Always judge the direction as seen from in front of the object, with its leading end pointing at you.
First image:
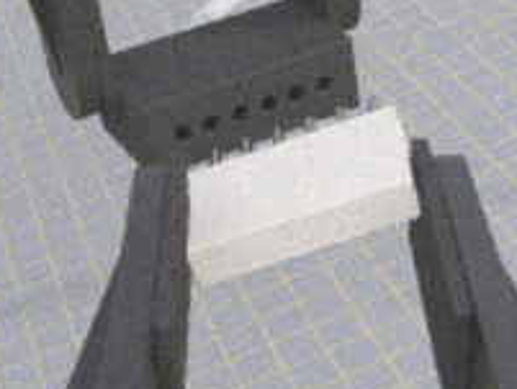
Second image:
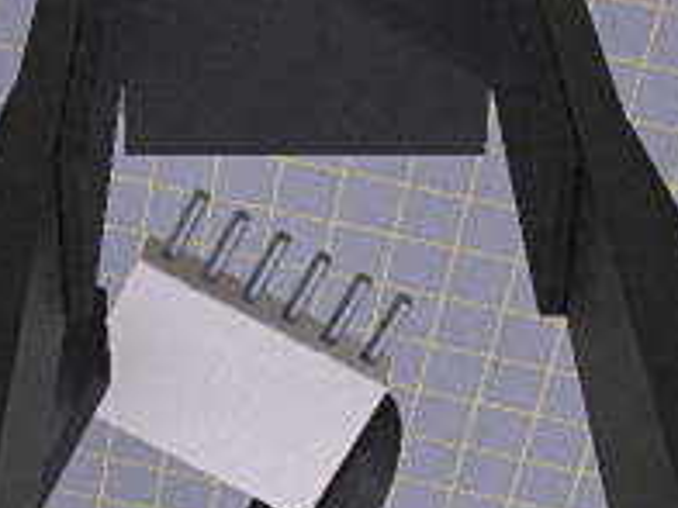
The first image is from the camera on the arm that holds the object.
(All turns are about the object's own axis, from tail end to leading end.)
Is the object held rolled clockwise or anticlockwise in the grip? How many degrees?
18° clockwise
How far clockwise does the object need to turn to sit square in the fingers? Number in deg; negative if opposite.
-18
